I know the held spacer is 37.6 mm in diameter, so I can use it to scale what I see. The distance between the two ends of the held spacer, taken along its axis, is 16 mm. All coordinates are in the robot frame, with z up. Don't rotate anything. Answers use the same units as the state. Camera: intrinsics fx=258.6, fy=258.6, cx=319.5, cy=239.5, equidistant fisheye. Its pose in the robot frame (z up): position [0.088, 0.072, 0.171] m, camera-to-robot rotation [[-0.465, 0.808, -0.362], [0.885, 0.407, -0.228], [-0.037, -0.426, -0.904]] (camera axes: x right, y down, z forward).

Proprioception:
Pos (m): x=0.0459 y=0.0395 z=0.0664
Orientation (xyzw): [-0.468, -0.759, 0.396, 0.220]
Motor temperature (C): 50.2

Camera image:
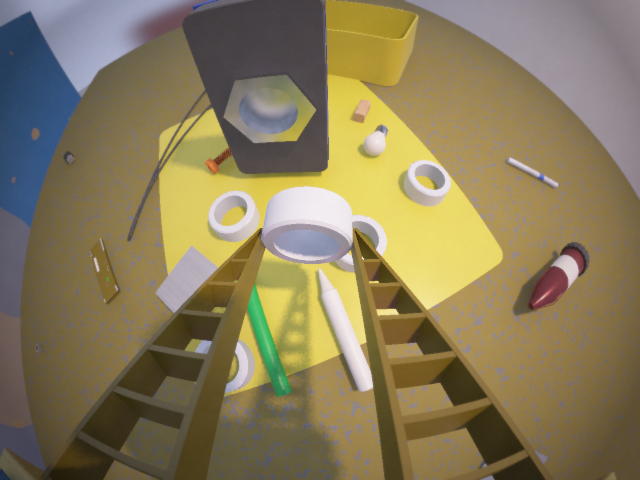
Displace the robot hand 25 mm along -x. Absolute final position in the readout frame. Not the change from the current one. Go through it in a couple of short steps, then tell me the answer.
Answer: Now at x=0.0459 y=0.0395 z=0.0664
Move by x=-0.0250 y=0.0000 z=0.0000
x: 0.0459 - 0.0250 = 0.0209
y: 0.0395 + 0.0000 = 0.0395
z: 0.0664 + 0.0000 = 0.0664
=> x=0.0209 y=0.0395 z=0.0664
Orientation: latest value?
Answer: [-0.468, -0.759, 0.396, 0.220]
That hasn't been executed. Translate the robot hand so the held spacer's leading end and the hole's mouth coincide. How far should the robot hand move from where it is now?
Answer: x=-0.0549 y=-0.0604 z=0.0001
